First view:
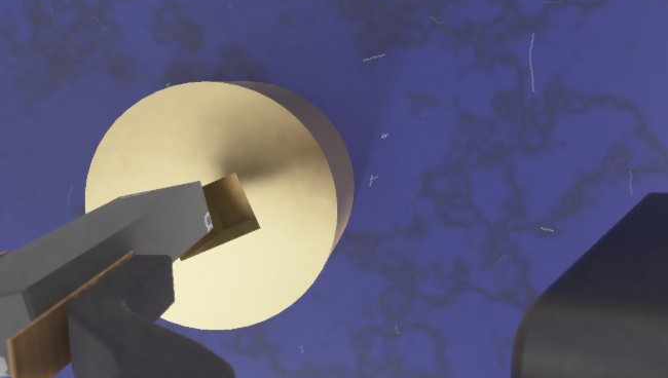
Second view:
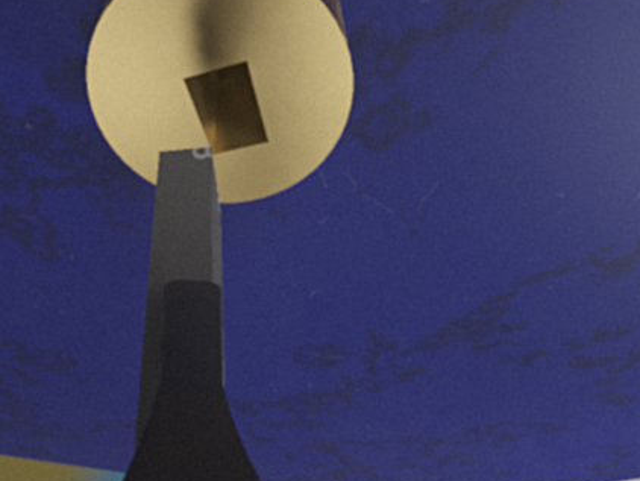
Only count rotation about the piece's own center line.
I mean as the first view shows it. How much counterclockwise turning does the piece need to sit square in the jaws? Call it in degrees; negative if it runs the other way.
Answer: -11
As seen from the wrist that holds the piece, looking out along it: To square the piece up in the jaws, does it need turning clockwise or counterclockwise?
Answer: Clockwise
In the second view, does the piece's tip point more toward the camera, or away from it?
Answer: Away
